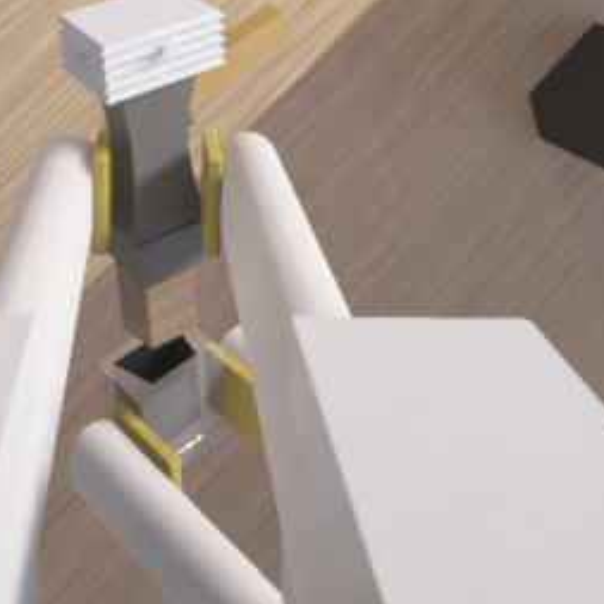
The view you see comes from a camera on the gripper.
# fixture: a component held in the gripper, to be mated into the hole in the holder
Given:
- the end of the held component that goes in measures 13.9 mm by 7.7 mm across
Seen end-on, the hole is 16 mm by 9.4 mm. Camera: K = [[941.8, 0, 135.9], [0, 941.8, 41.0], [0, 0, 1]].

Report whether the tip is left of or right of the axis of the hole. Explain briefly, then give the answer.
Tip at (164, 326), hole at (159, 355)
Gap along the axis ≈ 8.1 mm
Pushed straight in, it lands at (166, 358)
Its miss has a component of 7.6 px right
Scale that way ≈ 5.11 px/mm
Offset = 7.6 / 5.11 = 1.5 mm
Answer: Right

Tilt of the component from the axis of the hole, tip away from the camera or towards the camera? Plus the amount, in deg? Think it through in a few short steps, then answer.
Tip at (164, 326)
50 mm back along its center line: (145, 101)
If it were straight, that would be at (145, 101)
The difference has a component of 0.0 px away from the camera
At about 3.0 px/mm, that's 0.0 / 3.0 = 0.0 mm
Its tail end leans asin(0.0 / 50) = 0° that way
Answer: 0°

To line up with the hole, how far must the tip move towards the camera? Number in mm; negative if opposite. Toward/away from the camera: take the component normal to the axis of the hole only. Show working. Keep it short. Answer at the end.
Tip at (164, 326), hole at (159, 355)
Gap along the axis ≈ 8.1 mm
Pushed straight in, it lands at (166, 358)
Its miss has a component of 2.9 px towards the camera
Scale that way ≈ 3.82 px/mm
Offset = 2.9 / 3.82 = 0.8 mm
Answer: -0.8

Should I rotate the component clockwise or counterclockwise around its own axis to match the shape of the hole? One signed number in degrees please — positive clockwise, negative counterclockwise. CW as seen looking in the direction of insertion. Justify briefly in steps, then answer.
Across its tip, its midline runs from (135, 340) to (192, 313)
Matched to the hole, that would run from (138, 343) to (189, 310)
So it's rolled about 8° clockwise
Answer: -8

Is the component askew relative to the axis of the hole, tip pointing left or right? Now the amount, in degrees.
0°
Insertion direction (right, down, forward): [0.08, 0.89, 0.45]
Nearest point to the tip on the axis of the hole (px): (156, 324)
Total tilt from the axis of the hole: 0°
